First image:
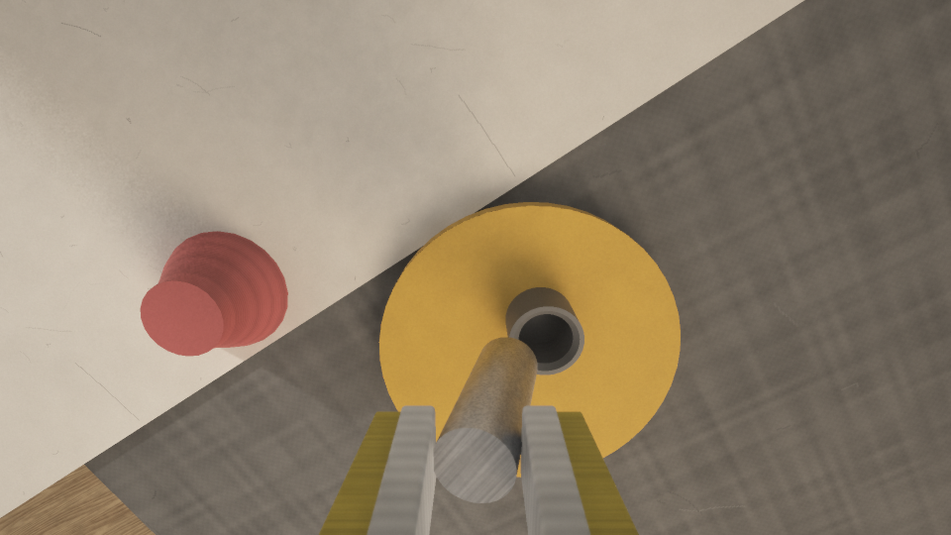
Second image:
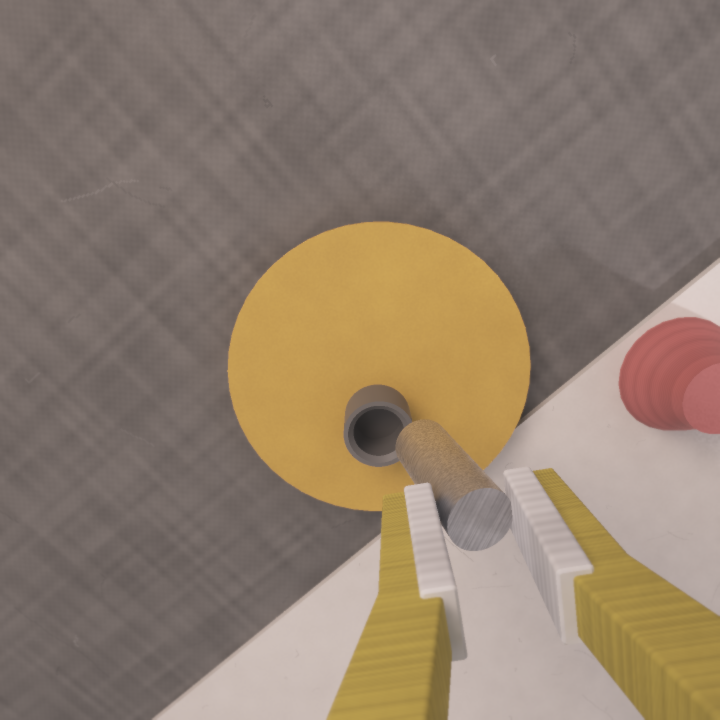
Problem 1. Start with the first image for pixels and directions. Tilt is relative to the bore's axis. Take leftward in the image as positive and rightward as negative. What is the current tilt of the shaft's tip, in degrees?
-12°
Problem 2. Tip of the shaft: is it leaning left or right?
Right.
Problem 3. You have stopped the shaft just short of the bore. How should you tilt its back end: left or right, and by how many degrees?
Right, 12°
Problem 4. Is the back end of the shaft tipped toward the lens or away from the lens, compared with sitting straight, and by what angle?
Toward the lens, 5°
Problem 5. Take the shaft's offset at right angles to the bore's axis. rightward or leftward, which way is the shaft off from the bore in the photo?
leftward
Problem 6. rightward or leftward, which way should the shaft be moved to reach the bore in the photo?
rightward
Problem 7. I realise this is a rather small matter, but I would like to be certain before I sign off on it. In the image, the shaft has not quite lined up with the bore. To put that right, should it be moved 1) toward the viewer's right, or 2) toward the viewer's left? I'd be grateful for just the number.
1
